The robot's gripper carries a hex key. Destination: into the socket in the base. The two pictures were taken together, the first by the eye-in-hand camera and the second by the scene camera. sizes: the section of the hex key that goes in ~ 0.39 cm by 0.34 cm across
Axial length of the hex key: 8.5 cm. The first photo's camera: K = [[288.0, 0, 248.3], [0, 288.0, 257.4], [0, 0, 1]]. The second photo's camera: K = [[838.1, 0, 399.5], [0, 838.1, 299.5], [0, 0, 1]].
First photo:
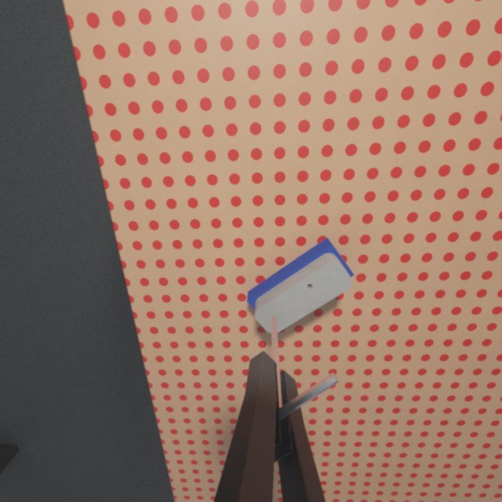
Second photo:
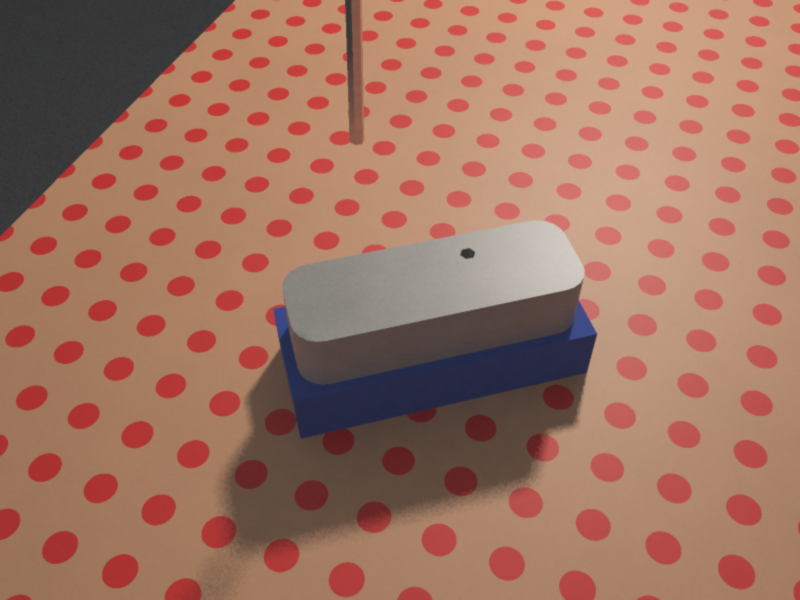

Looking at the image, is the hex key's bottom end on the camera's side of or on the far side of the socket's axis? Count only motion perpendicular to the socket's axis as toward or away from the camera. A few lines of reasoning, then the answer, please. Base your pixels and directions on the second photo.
The second photo: tip at (356, 141), socket at (467, 253)
The first photo: tip at (273, 318), socket at (309, 286)
Let g be the gap along the axis, d the offset away from the second photo's camera, and s the offset to the right in the second photo
s ≈ -29.9 mm
In the second photo it looks 26.5 mm out along the axis: 0.71 g + 0.71 d + 0.06 s = 26.5
In the first photo it looks 13.4 mm out along the axis: 0.48 g - 0.88 d - 0.03 s = 13.4
Solving: g = 35.0 mm, d = 4.9 mm
So: far side

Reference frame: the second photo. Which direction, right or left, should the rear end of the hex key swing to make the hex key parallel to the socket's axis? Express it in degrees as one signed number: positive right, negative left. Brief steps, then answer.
Tip at (356, 141)
30 mm back along its center line: (354, 30)
If it were straight, that would be at (350, 36)
The difference has a component of 2.7 px right
At about 4.35 px/mm, that's 2.7 / 4.35 = 0.6 mm
Its rear end leans asin(0.6 / 30) = 1° that way, so its tip points left
So: -1
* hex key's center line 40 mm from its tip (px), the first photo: (275, 352)
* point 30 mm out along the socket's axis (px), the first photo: (316, 306)
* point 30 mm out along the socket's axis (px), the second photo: (473, 170)
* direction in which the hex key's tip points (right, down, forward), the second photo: [-0.01, 0.73, 0.68]
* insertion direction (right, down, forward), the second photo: [0.01, 0.66, 0.75]
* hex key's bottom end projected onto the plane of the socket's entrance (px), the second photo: (362, 240)
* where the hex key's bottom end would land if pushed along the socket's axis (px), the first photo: (272, 293)

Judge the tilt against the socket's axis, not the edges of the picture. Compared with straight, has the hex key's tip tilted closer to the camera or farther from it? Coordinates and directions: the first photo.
Farther from the camera.

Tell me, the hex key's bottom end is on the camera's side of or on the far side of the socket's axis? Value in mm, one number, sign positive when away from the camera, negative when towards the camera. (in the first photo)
0.0
